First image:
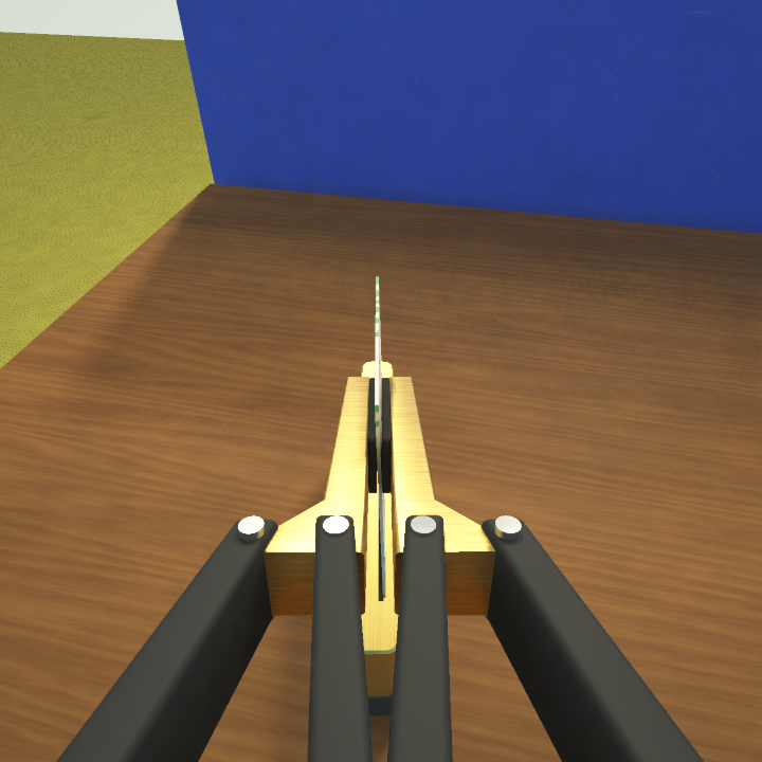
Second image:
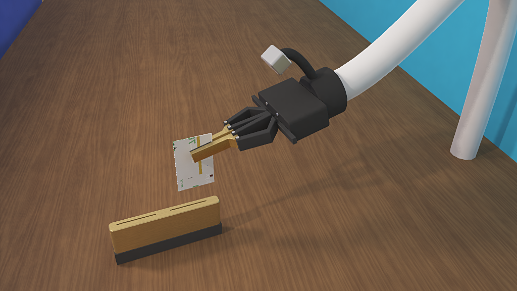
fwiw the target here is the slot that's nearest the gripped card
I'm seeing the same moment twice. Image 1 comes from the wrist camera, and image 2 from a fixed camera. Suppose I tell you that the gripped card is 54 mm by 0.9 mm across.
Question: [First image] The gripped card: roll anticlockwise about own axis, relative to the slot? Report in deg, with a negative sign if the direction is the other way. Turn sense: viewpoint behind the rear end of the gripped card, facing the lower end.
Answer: 0

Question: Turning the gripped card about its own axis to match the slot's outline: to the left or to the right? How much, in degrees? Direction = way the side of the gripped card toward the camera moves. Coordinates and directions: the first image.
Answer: 0 deg

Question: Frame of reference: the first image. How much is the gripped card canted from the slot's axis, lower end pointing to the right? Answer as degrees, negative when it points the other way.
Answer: 1

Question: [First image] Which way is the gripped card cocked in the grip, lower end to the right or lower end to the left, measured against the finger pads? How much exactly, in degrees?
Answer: Right, 1 deg

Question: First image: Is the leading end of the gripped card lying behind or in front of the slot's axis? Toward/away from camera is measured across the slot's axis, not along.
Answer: In front

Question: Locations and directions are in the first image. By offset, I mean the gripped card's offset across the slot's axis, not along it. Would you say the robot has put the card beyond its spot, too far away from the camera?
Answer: No
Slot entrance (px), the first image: [380, 536]
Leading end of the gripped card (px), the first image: [383, 525]
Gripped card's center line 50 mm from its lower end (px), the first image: [380, 429]
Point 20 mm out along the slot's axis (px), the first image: [380, 508]
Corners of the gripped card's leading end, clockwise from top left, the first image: [382, 469], [384, 469], [385, 594], [383, 594]
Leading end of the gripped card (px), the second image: [196, 186]
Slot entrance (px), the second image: [188, 205]
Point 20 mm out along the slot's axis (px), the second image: [187, 194]
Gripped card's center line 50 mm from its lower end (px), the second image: [194, 158]
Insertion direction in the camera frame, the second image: [-0.02, 0.84, 0.55]
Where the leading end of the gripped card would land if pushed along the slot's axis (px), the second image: [197, 202]
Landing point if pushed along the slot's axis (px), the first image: [383, 568]

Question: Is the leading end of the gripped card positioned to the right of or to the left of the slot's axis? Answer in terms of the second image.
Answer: Right

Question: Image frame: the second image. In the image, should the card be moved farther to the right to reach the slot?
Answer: No
